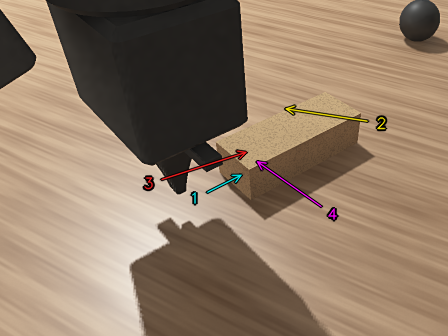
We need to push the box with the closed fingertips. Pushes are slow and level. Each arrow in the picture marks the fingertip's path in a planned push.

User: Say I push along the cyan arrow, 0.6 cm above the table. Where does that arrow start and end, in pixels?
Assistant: From [207, 192] to [240, 175]

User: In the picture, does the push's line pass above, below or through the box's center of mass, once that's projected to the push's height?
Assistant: Through it

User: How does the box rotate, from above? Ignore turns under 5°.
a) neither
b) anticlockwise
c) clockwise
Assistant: a
